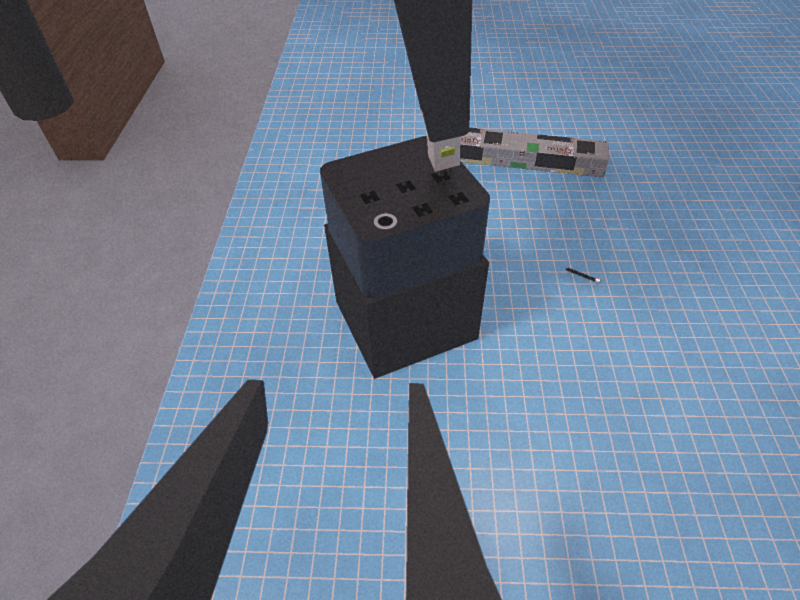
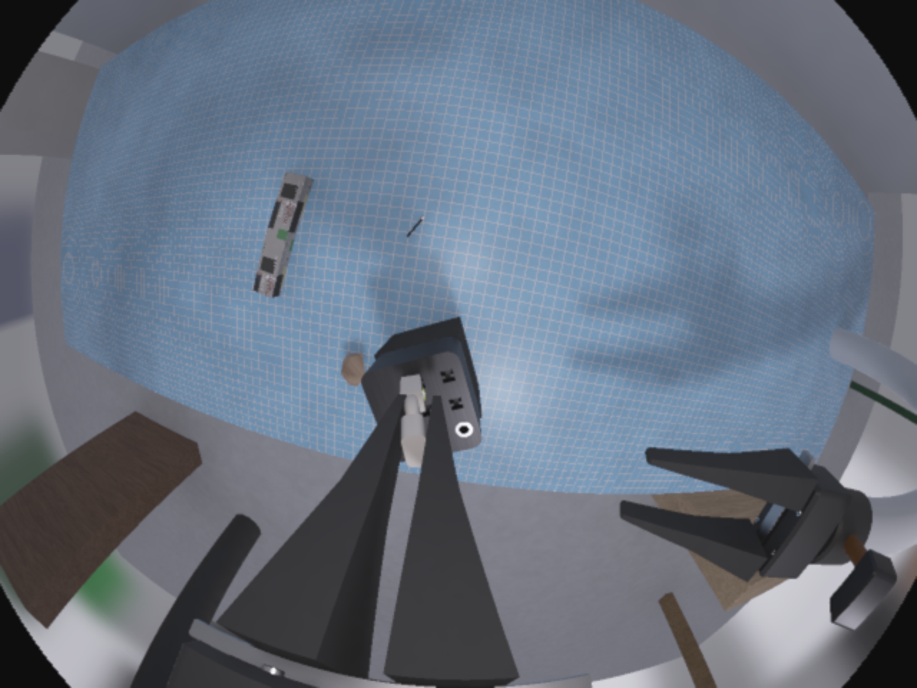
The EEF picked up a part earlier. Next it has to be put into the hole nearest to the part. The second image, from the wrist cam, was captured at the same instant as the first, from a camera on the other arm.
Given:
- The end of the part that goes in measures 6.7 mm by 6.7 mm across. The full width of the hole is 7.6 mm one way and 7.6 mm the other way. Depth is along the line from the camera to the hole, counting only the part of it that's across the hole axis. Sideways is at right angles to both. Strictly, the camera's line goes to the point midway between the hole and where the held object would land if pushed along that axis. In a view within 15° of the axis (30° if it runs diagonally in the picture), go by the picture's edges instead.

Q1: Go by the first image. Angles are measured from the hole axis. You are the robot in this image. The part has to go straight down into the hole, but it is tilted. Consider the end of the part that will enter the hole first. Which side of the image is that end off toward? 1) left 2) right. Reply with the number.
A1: 2
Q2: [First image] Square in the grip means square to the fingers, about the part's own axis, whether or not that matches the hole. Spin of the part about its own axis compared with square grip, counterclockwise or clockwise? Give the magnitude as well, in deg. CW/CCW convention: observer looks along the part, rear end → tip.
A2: Can't tell exactly from this view: probably between 0° and 28° counterclockwise. I'd look again from closer, or from another side.
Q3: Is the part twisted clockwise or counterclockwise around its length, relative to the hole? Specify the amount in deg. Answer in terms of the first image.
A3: Unclear from this view: somewhere between 20° clockwise and 8° counterclockwise. A closer look or another angle would help.
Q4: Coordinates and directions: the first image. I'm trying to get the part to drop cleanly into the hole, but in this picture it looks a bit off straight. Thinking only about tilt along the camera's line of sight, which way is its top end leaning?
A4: Toward the camera
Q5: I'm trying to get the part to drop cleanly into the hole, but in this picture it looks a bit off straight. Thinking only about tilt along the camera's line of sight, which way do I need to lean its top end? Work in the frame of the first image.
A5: Away from the camera
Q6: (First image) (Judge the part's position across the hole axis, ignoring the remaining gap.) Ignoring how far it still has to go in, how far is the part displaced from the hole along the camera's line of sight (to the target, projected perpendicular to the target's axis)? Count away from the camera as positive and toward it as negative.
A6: +4 mm
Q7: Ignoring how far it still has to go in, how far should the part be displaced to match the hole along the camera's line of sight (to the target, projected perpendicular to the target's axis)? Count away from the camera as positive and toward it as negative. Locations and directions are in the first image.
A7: -4 mm
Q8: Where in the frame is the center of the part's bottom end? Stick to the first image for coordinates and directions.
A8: (444, 170)
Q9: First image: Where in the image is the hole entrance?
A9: (440, 176)
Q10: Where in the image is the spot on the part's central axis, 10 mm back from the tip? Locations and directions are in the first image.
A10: (443, 155)
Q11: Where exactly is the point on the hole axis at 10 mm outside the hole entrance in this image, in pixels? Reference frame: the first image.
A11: (441, 159)
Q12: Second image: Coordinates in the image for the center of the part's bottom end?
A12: (411, 380)
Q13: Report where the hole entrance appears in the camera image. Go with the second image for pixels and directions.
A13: (417, 383)
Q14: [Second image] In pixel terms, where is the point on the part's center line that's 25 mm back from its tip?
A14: (412, 401)
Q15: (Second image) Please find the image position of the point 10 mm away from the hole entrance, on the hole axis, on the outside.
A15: (415, 390)
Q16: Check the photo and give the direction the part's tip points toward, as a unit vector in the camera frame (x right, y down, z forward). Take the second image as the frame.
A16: [-0.15, -0.36, 0.92]
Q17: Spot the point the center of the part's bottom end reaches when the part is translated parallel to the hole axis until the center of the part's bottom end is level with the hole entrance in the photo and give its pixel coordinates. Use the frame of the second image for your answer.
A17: (412, 379)
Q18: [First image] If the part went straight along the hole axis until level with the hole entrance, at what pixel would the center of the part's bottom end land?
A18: (444, 171)
